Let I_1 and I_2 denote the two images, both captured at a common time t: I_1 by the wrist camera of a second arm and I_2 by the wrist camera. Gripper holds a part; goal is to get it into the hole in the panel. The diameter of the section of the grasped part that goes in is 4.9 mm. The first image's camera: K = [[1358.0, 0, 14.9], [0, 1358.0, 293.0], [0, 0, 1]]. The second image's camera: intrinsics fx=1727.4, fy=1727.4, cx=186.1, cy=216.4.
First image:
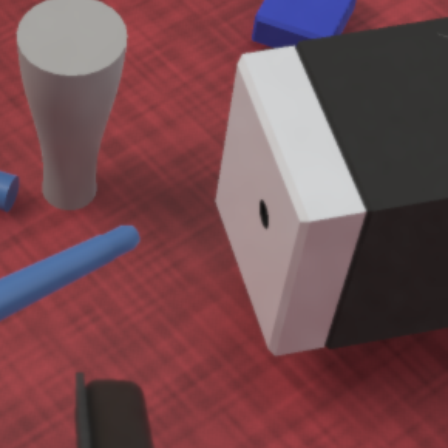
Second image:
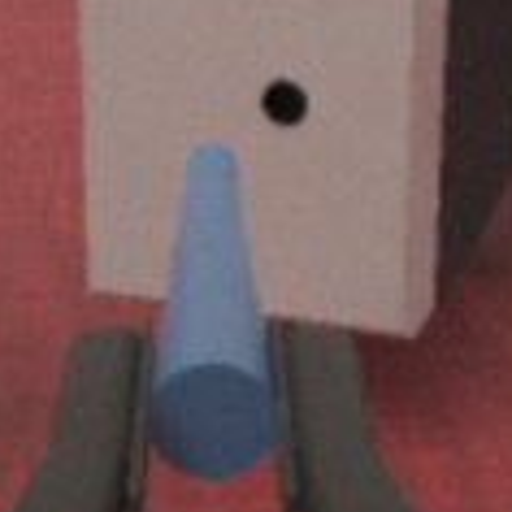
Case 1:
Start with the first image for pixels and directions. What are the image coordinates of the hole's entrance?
[263, 214]
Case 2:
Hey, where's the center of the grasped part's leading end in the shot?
[134, 233]
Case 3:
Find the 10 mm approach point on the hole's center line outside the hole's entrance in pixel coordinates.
[211, 223]
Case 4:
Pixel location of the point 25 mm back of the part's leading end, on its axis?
[17, 291]
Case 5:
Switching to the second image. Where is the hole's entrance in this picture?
[284, 103]
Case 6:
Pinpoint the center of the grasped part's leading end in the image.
[212, 161]
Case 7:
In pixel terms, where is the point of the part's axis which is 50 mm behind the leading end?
[212, 376]
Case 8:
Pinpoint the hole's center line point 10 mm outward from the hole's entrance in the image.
[256, 129]
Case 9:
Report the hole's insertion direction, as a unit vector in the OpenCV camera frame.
[0.35, -0.33, 0.88]
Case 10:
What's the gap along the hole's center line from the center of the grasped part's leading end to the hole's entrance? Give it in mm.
25 mm
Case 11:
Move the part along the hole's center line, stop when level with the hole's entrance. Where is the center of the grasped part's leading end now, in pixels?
[287, 91]
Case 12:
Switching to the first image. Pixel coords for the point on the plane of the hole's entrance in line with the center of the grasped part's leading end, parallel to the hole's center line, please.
[265, 211]
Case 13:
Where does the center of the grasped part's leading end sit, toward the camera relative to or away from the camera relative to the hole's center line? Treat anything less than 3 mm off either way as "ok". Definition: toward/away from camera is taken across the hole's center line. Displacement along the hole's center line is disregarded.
ok
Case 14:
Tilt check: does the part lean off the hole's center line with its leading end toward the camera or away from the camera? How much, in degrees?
Away, 12.8 degrees
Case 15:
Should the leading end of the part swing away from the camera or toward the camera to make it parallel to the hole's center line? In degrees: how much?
Toward, 12.8 degrees
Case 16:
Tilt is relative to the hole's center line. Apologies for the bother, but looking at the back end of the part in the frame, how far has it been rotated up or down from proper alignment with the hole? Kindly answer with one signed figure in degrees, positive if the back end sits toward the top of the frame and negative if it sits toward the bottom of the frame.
-14.9°
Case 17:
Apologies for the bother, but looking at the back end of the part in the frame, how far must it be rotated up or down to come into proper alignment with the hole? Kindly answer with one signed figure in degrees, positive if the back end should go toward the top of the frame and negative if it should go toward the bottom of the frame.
+14.9°
